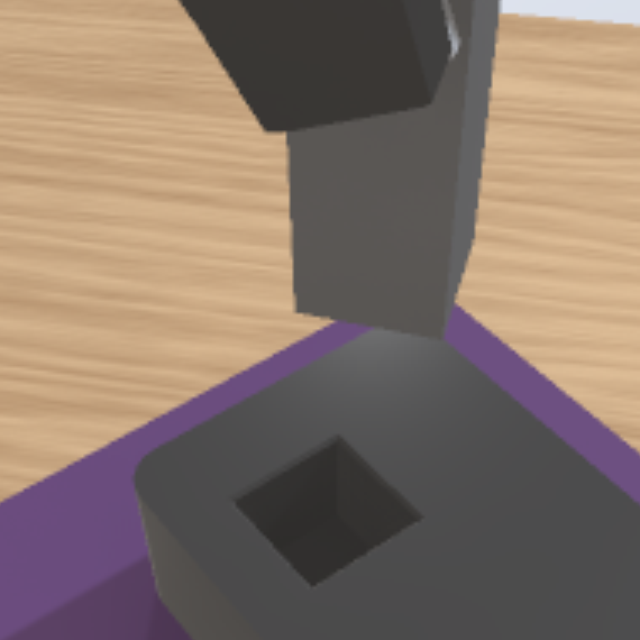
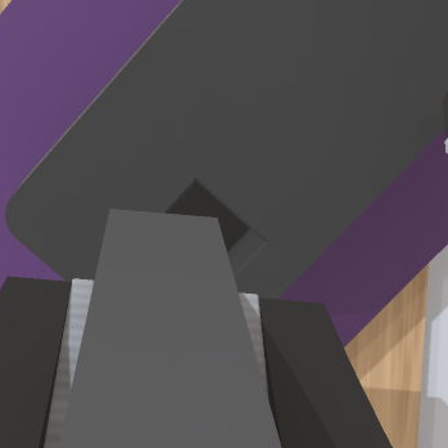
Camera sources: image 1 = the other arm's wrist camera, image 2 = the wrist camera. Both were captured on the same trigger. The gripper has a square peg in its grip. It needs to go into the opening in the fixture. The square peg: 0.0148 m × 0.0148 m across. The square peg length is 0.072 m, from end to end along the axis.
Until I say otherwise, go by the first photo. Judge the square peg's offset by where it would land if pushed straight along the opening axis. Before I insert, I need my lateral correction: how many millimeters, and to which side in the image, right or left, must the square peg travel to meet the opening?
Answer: 6 mm, left
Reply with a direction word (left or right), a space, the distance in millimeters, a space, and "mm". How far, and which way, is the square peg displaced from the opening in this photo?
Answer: right 6 mm
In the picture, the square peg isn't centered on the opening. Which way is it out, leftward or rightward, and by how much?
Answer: Rightward, 6 mm
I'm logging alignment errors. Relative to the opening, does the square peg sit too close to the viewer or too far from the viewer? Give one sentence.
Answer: It sits too far from the viewer.
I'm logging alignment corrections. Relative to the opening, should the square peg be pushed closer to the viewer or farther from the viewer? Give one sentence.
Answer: It should be pushed closer to the viewer.
